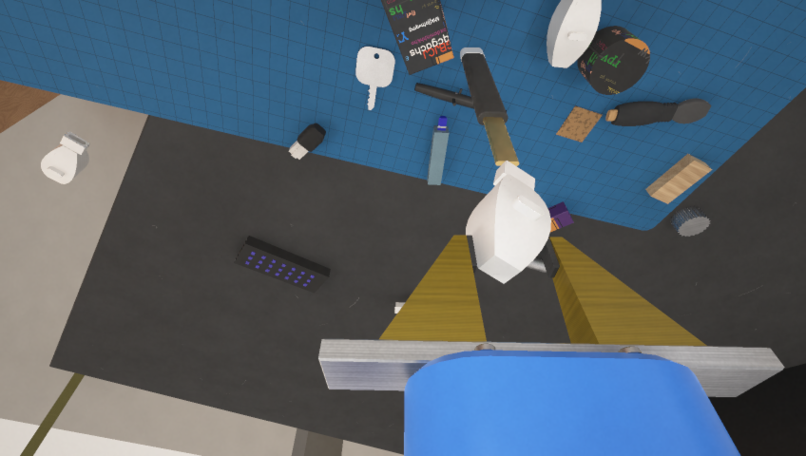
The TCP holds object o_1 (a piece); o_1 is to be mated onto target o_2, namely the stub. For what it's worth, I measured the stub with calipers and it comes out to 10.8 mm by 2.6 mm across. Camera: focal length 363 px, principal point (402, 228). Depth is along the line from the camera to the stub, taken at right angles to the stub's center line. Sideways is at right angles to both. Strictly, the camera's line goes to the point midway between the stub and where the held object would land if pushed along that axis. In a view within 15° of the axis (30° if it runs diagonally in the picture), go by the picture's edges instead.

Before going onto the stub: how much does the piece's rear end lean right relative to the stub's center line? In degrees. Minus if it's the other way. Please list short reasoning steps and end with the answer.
Leading end at (515, 174)
50 mm back along its center line: (502, 253)
If it were straight, that would be at (545, 261)
The difference has a component of 38.0 px left
At about 3.01 px/mm, that's 38.0 / 3.01 = 12.6 mm
Its rear end leans asin(12.6 / 50) = 15° that way, so its leading end points right
So: -15

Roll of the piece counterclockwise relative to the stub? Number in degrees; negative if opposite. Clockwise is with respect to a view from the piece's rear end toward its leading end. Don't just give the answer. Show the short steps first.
Across its leading end, its midline runs from (501, 165) to (530, 184)
Matched to the stub, that would run from (497, 171) to (533, 178)
So it's rolled about 25° clockwise
So: -25

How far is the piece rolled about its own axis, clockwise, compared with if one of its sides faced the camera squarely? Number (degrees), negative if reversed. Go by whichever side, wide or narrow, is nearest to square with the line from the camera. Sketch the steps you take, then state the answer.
Across its leading end, its midline runs from (501, 165) to (530, 184)
Square to the camera, that would run from (497, 172) to (534, 177)
So it's rolled about 30° clockwise
So: 30

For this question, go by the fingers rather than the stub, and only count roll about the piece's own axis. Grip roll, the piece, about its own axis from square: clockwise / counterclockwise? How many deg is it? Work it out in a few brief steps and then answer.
Across its leading end, its midline runs from (501, 165) to (530, 184)
Square in the fingers, that would run from (497, 171) to (533, 178)
So it's rolled about 26° clockwise
So: 26° clockwise

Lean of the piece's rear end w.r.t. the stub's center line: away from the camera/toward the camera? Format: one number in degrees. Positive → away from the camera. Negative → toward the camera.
-9

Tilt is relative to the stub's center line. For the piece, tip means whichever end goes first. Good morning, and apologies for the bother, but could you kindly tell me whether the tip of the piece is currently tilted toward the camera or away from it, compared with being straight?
Away

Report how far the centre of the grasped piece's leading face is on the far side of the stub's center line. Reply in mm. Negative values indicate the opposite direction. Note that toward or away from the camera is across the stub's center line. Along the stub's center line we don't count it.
1.1

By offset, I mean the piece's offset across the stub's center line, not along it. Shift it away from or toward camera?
Toward
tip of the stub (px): (507, 163)
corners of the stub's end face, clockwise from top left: (496, 161), (519, 161), (518, 166), (495, 165)
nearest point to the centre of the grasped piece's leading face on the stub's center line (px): (510, 174)
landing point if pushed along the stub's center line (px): (511, 164)
